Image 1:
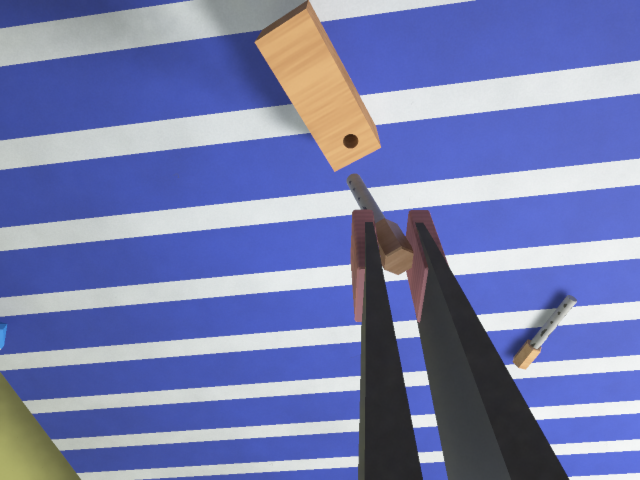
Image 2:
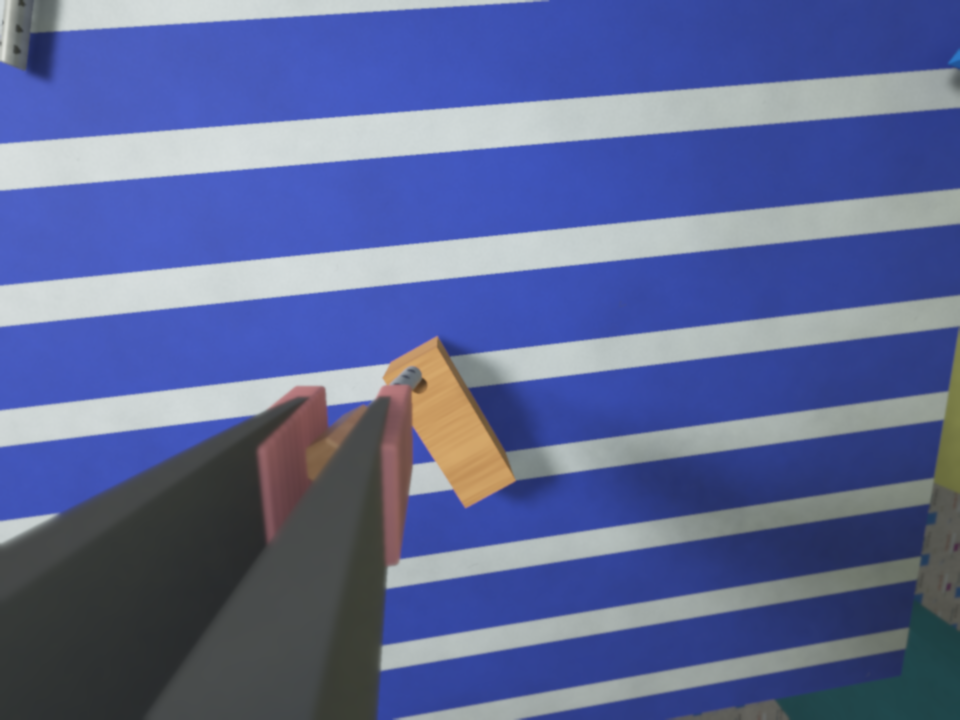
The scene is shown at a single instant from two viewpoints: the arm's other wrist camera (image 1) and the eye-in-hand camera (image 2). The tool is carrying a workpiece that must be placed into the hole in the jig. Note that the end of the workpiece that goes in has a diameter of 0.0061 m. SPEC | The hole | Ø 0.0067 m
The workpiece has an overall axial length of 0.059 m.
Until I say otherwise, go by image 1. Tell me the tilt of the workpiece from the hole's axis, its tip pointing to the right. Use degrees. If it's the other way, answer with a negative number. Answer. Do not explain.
-11
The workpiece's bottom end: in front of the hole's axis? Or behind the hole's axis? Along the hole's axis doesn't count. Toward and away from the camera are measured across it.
Behind
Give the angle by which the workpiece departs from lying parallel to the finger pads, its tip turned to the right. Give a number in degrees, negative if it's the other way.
-11
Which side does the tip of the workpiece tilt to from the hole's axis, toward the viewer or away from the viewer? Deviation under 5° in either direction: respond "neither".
neither
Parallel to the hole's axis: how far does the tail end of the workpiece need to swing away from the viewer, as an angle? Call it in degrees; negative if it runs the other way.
0
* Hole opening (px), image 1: [350, 141]
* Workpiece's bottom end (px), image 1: [353, 180]
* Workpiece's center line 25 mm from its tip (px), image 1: [369, 208]
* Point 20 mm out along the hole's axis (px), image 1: [352, 160]
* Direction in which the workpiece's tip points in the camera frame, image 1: [-0.18, -0.53, 0.83]
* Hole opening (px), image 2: [418, 385]
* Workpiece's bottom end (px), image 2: [413, 374]
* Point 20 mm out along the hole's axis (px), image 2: [415, 402]
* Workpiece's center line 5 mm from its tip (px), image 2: [408, 379]
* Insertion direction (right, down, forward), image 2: [-0.09, -0.22, 0.97]
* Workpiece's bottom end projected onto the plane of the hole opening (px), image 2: [416, 361]
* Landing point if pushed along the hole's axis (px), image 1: [351, 160]
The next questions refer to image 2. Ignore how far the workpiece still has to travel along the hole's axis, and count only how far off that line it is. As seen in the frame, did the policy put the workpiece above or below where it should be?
Above
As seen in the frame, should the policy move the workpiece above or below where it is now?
Below
